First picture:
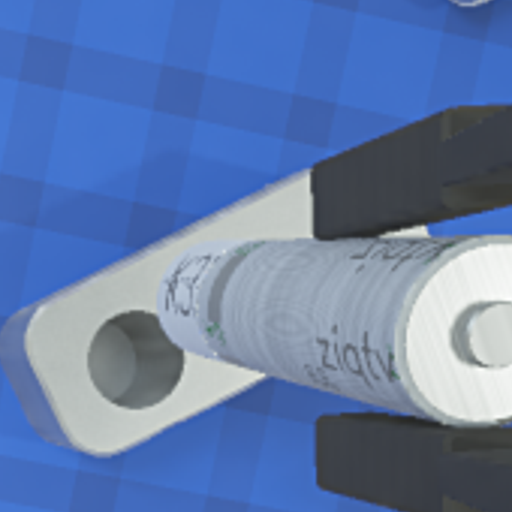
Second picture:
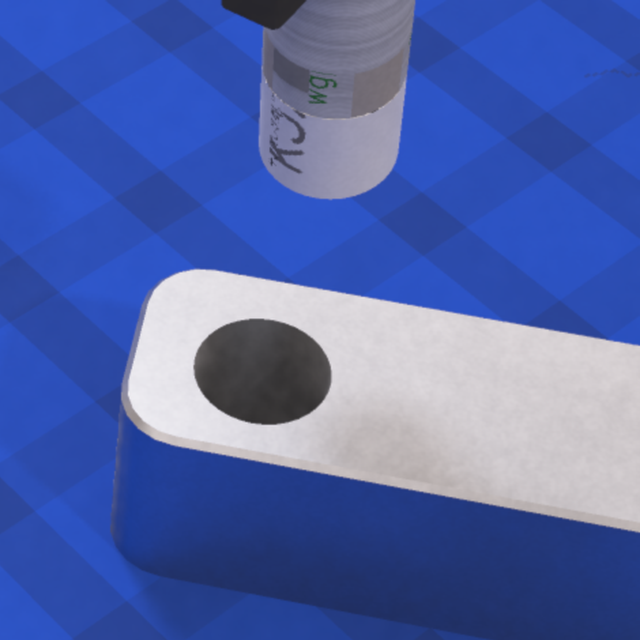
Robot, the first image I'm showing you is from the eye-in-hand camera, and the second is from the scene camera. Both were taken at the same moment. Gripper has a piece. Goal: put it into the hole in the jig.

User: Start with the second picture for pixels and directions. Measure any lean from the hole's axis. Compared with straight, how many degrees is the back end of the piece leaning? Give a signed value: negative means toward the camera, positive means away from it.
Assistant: -7°
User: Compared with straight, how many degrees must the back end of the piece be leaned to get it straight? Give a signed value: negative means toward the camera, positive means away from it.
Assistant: +7°
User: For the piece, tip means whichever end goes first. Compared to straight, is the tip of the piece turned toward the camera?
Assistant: No
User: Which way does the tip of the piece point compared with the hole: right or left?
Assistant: Right
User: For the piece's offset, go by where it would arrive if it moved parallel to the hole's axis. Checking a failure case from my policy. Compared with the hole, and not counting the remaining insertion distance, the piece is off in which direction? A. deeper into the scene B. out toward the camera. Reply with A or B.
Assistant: A
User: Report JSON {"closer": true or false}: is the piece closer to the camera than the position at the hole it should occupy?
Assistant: {"closer": false}
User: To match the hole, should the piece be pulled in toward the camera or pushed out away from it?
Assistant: Pulled in
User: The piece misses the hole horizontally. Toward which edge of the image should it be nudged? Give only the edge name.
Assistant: left
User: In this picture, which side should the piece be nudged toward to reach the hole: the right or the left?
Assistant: It should be nudged toward the left.
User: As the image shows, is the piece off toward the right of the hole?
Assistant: Yes
